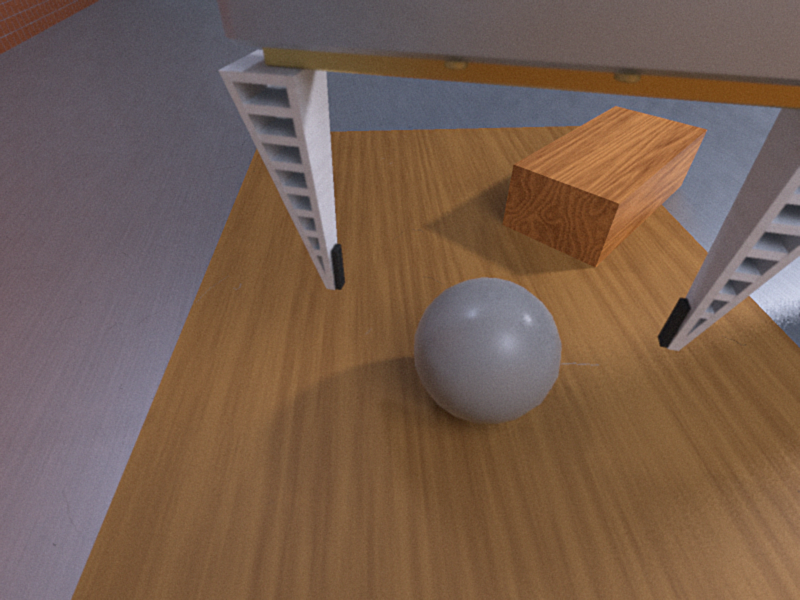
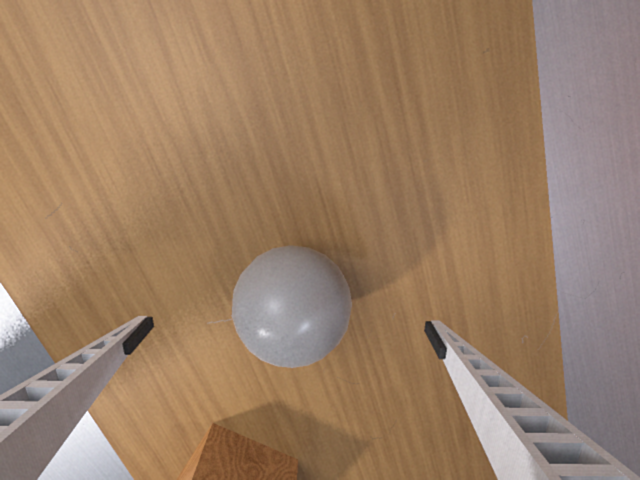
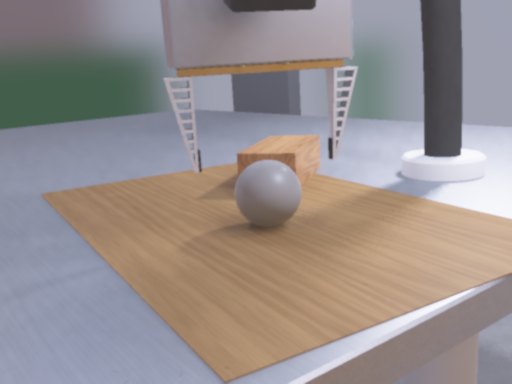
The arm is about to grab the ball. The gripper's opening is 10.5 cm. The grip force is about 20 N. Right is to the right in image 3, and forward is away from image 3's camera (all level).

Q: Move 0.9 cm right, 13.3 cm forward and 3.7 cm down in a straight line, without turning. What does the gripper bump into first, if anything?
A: Nothing
